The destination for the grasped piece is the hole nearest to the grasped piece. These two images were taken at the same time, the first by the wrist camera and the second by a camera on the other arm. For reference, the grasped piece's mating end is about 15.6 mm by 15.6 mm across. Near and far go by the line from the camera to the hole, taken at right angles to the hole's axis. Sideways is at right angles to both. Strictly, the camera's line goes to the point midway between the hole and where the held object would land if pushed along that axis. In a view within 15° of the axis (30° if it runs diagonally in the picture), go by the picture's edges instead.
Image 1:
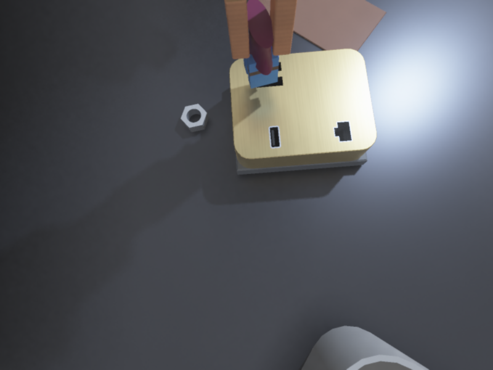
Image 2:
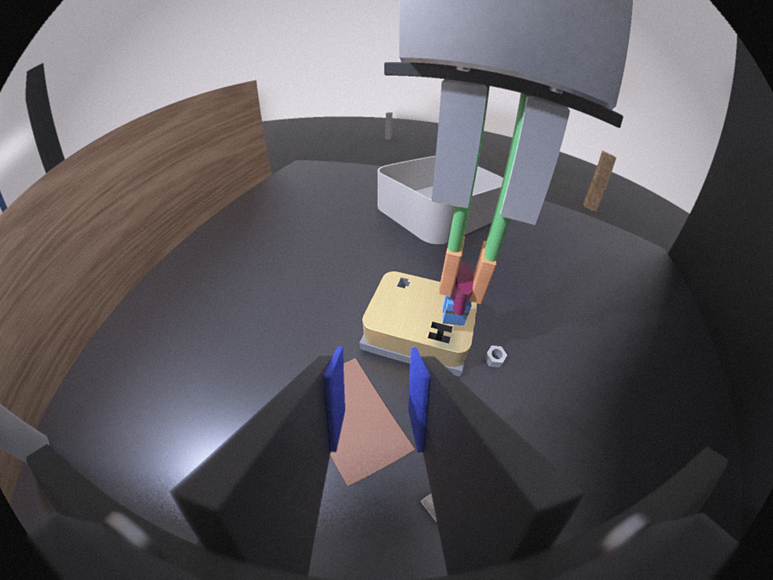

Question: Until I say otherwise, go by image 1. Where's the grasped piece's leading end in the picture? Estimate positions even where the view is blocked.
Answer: [260, 74]

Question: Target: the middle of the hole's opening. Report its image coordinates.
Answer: [268, 74]

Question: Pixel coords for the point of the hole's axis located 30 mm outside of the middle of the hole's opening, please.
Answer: [270, 43]

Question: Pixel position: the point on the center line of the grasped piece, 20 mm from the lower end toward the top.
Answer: [260, 51]

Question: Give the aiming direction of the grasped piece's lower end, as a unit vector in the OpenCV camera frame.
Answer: [0.05, 0.25, 0.97]

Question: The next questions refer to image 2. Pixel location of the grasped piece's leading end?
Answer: [452, 316]

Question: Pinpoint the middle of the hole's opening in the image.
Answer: [440, 332]

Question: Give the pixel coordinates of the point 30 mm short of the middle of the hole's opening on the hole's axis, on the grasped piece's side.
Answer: [447, 305]

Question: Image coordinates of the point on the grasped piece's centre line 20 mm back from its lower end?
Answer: [458, 298]

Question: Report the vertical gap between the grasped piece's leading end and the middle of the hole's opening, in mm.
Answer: 12.8

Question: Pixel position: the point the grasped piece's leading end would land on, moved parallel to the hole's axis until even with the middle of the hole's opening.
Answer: [449, 326]

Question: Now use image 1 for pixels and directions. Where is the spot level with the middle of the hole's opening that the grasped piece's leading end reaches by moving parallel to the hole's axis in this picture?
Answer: [260, 85]

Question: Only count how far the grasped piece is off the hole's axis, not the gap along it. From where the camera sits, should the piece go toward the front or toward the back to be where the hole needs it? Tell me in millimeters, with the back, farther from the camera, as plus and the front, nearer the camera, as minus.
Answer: +7.5 mm

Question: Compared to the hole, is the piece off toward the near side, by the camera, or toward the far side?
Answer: Toward the near side, 7.5 mm.

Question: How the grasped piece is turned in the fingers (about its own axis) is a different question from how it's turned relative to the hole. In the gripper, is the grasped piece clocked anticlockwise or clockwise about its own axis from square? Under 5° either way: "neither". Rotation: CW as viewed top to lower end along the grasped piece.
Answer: anticlockwise

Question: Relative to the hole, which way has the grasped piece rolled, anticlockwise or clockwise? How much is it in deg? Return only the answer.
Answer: 11° anticlockwise

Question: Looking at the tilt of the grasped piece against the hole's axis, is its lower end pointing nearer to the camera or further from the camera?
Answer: nearer
